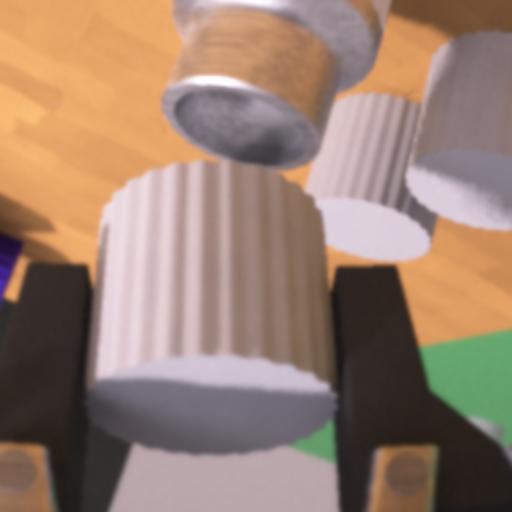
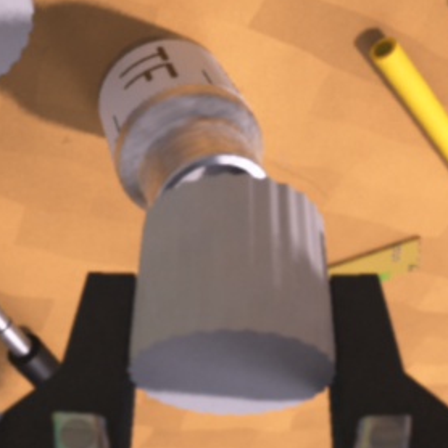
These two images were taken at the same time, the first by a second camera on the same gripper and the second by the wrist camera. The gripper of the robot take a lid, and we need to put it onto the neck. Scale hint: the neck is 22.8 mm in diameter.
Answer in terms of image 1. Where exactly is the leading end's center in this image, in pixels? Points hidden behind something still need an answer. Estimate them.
(212,231)
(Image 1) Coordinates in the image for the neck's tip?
(238,129)
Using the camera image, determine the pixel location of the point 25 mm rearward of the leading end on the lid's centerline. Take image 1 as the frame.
(211,404)
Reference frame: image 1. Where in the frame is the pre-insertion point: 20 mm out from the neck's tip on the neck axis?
(192,262)
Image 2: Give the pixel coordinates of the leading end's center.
(233,233)
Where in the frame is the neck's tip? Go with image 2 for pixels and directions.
(214,206)
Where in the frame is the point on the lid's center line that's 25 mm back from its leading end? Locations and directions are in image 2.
(232,371)
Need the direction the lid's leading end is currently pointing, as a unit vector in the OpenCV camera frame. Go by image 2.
[0.02, -0.77, 0.64]
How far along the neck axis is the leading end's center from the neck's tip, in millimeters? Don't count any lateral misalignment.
14 mm
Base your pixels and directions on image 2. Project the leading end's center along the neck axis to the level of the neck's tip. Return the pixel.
(211,187)
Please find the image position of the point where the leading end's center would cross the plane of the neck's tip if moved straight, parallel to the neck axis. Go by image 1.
(241,146)
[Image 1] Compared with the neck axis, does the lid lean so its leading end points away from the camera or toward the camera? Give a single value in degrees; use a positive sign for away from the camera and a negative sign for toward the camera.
16
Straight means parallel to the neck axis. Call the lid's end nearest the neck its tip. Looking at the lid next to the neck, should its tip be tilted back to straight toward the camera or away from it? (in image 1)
Its tip should be tilted back toward the camera.
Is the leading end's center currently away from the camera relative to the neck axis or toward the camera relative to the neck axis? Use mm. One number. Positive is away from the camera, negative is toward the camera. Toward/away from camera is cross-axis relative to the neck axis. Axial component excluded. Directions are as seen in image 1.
4
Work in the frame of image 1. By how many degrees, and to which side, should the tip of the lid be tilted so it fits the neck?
15° to the right
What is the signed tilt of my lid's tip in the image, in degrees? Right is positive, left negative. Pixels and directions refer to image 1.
-15°
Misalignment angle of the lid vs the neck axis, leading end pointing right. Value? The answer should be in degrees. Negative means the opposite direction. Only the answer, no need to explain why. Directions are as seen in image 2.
21
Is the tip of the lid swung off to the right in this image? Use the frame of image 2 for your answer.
Yes.
